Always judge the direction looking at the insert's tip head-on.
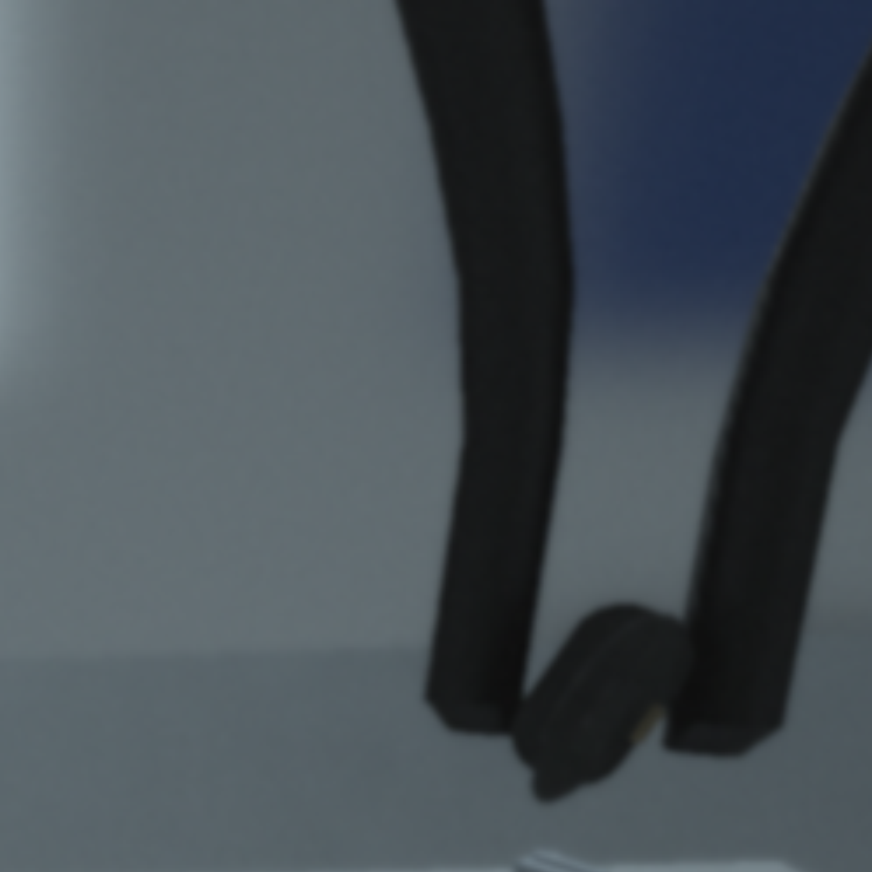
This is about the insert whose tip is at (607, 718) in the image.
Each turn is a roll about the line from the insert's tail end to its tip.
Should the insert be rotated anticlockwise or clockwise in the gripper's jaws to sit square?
anticlockwise

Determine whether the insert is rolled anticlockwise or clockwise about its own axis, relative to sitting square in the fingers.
clockwise

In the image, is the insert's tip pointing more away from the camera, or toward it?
toward
